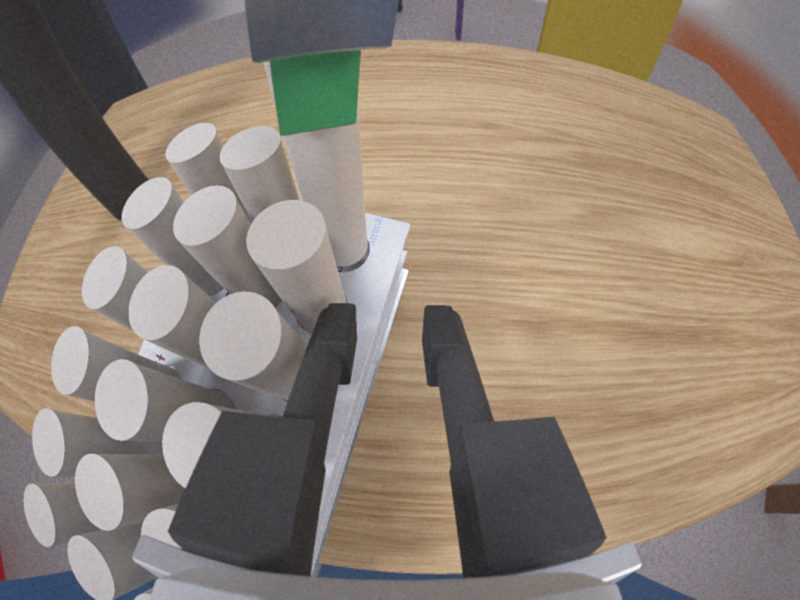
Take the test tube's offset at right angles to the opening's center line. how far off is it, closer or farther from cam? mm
farther, 1.5 mm
